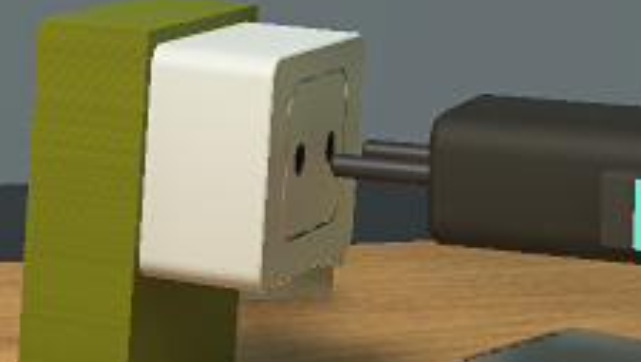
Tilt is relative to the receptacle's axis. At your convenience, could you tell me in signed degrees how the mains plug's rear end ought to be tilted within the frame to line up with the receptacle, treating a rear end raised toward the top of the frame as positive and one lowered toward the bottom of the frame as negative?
-2°
